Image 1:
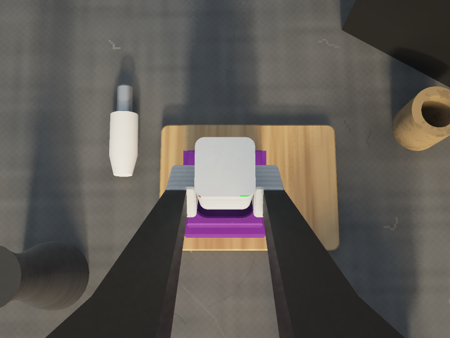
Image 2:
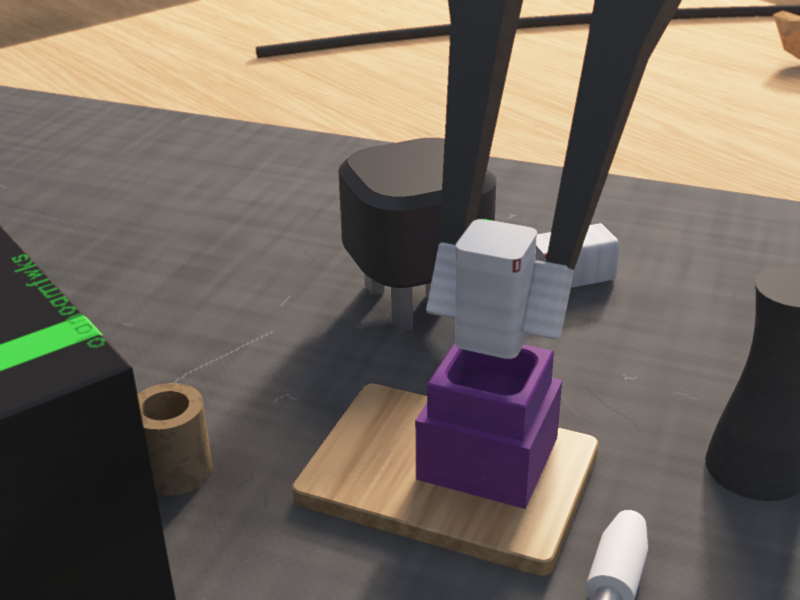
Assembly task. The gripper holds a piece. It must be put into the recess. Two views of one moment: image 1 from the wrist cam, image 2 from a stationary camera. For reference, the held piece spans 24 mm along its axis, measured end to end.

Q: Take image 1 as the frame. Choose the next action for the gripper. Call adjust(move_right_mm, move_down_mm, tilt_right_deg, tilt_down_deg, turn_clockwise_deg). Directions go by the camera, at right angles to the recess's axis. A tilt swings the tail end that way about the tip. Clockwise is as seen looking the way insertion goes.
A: adjust(-0.1, -0.5, 0, 0, 0)
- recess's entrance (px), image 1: [224, 186]
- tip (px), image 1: [225, 184]
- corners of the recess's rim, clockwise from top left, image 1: [195, 158], [253, 158], [254, 216], [195, 216]
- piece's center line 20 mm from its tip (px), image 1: [225, 170]
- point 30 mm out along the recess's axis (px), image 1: [224, 166]
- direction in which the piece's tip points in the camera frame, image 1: [0.00, 0.20, 0.98]
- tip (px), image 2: [493, 336]
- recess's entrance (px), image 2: [491, 366]
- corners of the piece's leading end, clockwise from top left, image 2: [473, 313], [533, 325], [514, 360], [451, 346]
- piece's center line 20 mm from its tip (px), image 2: [496, 256]
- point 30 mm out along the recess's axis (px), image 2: [496, 248]
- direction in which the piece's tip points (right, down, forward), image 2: [0.02, 0.84, 0.54]
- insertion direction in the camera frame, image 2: [0.02, 0.84, 0.54]
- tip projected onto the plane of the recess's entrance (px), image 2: [492, 365]
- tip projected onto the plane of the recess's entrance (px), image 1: [225, 188]
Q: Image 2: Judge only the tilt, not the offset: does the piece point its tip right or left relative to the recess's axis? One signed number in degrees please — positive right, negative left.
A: 0.1
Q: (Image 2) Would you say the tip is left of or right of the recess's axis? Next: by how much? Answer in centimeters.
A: 0.0 cm
